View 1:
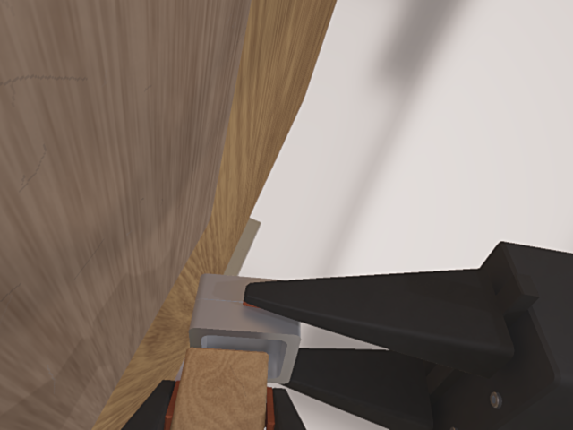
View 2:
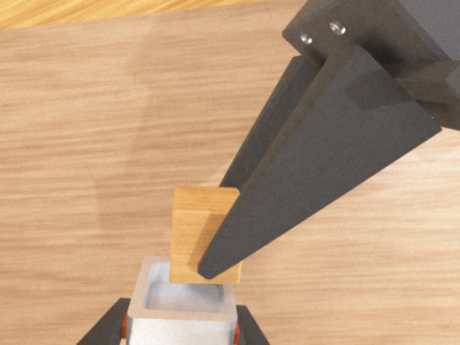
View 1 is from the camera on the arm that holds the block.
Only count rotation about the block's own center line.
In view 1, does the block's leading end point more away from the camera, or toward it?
away
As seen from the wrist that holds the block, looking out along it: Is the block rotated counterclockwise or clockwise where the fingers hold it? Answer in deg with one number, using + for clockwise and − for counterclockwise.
-3
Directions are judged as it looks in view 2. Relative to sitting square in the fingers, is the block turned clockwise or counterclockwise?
counterclockwise
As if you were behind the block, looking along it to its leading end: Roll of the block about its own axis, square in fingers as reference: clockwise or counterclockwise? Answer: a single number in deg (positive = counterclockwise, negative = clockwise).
+3
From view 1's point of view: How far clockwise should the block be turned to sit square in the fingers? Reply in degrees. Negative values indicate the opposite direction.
+3
